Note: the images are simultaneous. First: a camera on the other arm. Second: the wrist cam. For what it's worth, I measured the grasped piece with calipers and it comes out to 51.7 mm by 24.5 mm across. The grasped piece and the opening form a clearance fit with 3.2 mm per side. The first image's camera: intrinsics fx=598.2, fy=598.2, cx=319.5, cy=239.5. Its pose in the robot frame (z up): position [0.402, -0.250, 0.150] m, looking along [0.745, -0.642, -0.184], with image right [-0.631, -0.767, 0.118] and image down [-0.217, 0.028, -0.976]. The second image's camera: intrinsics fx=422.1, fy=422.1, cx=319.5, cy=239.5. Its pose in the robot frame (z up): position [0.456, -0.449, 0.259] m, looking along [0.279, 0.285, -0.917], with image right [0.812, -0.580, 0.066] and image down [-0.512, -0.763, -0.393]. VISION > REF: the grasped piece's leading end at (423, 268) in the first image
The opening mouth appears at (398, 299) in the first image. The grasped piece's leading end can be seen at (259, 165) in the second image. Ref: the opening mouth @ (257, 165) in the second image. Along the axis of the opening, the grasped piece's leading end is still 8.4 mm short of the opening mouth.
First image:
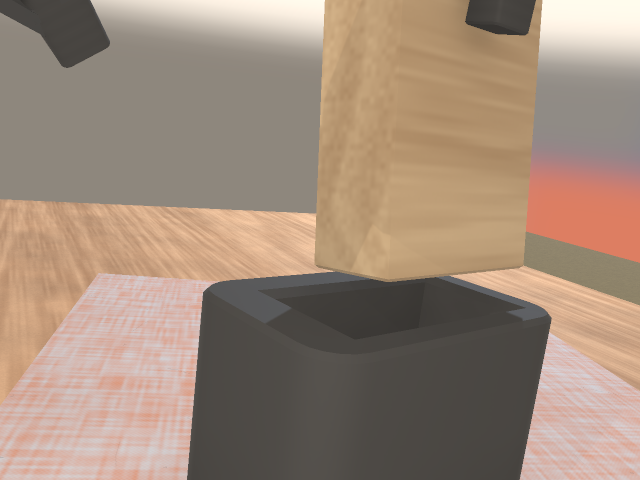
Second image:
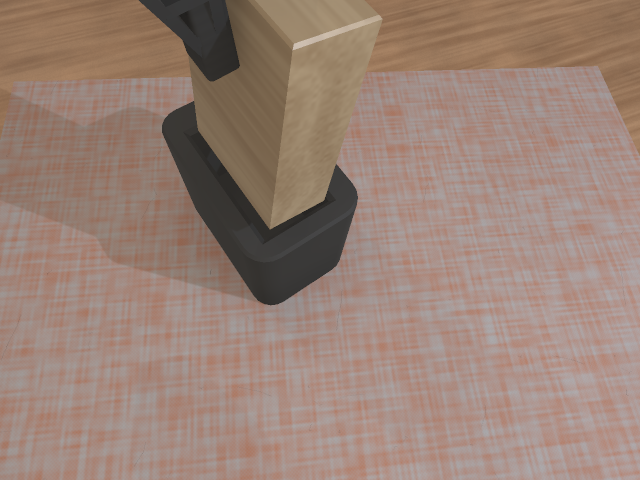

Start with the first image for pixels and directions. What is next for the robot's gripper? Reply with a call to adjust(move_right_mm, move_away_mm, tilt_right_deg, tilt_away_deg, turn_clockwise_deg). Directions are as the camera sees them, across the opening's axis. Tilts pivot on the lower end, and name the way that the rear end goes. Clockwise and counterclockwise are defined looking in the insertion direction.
adjust(-5.1, -3.2, 5, -4, 0)
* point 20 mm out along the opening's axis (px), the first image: (409, 221)
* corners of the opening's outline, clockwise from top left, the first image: (268, 291), (426, 275), (515, 306), (355, 335)
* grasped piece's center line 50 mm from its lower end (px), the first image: (435, 66)
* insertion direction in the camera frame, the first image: [-0.12, 0.98, 0.18]
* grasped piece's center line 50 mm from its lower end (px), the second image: (266, 59)
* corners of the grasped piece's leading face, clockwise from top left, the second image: (200, 132), (250, 112), (321, 200), (270, 228)
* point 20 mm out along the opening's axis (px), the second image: (253, 134)
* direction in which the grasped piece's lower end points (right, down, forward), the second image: [-0.16, 0.45, 0.88]
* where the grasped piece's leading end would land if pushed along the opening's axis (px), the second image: (261, 177)
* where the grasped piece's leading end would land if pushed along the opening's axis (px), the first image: (418, 299)
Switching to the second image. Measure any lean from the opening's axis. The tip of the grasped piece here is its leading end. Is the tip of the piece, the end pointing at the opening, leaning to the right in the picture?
No
